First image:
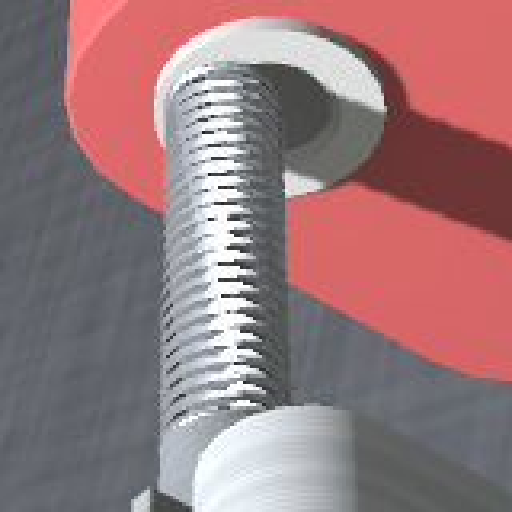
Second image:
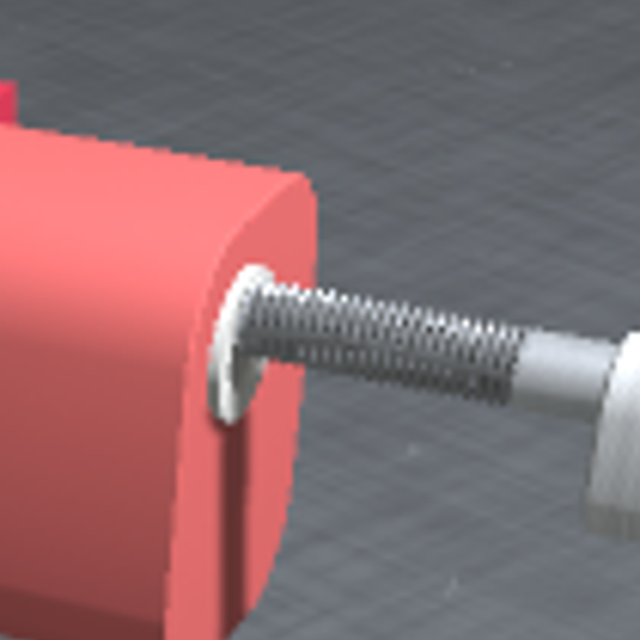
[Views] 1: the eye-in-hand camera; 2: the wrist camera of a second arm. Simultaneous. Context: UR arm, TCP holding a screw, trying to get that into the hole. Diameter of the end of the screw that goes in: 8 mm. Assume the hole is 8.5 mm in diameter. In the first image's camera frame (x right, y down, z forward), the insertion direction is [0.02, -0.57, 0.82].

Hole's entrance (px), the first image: [269, 115]
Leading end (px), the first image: [223, 102]
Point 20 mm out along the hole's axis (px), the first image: [276, 346]
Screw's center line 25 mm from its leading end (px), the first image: [225, 398]
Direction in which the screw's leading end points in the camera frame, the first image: [0.02, -0.57, 0.82]
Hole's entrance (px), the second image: [247, 344]
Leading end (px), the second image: [249, 317]
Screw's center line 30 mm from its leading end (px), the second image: [534, 371]
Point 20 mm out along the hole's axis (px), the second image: [434, 380]
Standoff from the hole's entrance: 0.2 mm
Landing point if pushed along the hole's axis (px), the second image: [247, 317]
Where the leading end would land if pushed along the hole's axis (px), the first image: [223, 100]

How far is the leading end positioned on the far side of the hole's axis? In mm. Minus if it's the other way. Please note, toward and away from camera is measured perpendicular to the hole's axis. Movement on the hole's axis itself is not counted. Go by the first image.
-1.5

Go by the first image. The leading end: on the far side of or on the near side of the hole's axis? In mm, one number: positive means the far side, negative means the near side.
-1.5

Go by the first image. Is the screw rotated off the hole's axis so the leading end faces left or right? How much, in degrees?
0 degrees

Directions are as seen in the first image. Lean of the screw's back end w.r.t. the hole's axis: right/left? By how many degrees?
0 degrees
